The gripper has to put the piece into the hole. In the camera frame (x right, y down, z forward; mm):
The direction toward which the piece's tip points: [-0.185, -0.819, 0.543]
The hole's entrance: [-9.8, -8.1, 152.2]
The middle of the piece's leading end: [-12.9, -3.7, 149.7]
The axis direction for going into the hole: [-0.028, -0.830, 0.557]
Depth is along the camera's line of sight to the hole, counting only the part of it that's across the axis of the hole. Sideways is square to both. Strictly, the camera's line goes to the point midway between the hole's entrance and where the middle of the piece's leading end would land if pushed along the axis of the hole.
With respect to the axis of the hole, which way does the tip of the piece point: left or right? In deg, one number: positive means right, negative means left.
-9

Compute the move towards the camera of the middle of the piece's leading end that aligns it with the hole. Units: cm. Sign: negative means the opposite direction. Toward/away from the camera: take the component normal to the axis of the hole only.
0.1

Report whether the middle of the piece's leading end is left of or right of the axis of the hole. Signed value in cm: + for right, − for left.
-0.3
